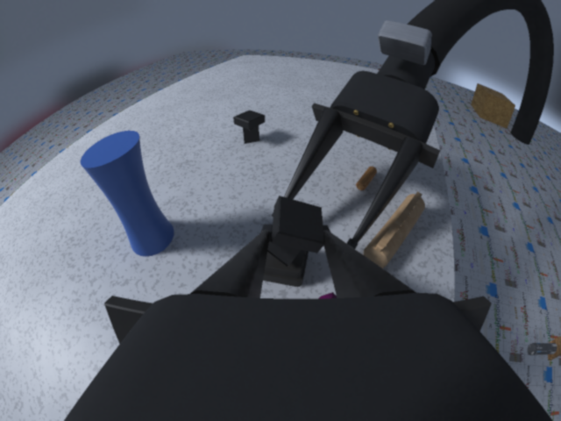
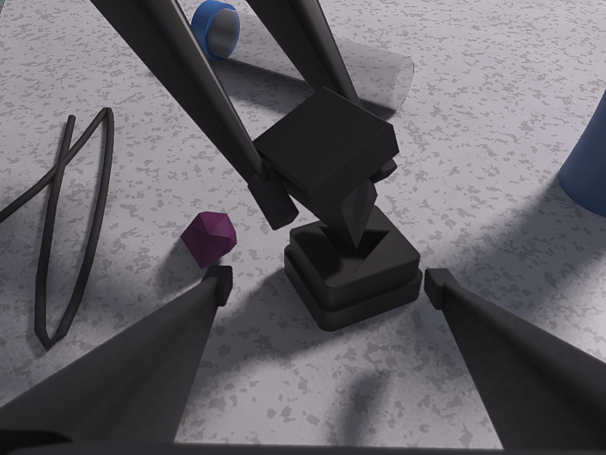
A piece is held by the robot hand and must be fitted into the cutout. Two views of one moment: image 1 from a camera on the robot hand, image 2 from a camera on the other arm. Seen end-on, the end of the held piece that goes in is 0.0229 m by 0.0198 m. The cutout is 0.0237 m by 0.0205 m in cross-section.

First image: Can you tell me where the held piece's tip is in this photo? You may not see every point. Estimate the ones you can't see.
[280, 250]
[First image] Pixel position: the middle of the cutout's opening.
[281, 252]
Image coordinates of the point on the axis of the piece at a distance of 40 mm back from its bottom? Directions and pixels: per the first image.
[301, 218]
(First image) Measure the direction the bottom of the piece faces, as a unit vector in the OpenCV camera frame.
[-0.33, 0.63, 0.70]
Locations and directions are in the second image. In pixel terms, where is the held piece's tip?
[349, 219]
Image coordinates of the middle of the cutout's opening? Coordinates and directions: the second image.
[353, 242]
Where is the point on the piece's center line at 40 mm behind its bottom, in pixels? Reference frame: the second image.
[315, 133]
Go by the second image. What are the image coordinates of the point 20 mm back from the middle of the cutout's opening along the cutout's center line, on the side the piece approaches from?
[357, 196]
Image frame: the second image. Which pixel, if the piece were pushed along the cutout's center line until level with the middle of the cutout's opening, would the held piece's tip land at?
[347, 235]
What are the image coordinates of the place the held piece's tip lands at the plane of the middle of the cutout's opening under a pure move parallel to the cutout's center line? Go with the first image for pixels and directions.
[280, 256]
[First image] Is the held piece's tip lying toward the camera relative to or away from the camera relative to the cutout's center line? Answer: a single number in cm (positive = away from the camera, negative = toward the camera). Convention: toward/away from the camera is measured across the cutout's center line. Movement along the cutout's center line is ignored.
-0.40
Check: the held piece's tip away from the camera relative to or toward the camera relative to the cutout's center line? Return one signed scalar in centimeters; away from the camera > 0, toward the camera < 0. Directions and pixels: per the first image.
-0.40
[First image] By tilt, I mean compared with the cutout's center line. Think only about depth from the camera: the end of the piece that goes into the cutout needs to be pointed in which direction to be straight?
Toward the camera
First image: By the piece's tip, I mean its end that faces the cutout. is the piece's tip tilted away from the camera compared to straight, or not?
yes
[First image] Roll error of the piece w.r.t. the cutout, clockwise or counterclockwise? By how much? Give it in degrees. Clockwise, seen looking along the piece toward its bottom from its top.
counterclockwise, 11.2°
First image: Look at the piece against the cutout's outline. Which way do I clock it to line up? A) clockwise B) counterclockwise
A
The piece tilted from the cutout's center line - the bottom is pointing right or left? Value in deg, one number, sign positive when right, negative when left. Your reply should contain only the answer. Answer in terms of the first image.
-19.8
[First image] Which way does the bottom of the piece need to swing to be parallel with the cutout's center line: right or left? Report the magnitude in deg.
right, 19.8°
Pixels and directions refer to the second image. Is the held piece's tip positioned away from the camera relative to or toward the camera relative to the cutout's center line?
away
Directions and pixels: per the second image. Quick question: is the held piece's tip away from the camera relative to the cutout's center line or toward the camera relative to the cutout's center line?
away
